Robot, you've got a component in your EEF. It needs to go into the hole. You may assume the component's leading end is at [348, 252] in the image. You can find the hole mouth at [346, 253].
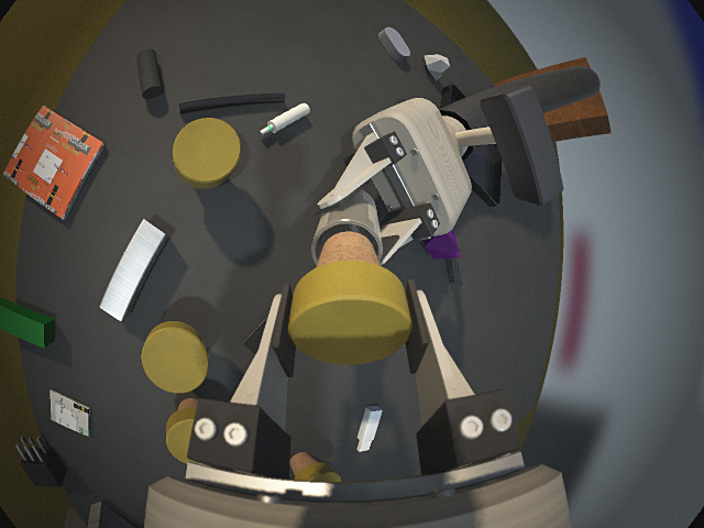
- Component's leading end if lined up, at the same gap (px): [346, 257]
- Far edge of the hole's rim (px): [344, 279]
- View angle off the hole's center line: 29.8 degrees
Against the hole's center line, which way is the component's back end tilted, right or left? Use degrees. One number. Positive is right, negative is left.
3.9
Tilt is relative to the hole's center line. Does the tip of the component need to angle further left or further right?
Further right
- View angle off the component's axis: 39.0 degrees
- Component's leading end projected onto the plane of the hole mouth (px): [348, 248]
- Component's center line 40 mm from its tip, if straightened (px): [343, 311]
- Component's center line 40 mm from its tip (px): [350, 323]
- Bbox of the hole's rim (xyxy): [315, 223, 378, 279]
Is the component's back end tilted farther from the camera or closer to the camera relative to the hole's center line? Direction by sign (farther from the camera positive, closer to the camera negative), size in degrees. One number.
9.2
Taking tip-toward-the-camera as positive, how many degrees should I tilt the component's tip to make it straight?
-9.2 degrees
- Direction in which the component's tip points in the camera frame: [-0.03, -0.66, 0.75]
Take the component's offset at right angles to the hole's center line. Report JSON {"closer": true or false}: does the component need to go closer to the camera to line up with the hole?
{"closer": false}
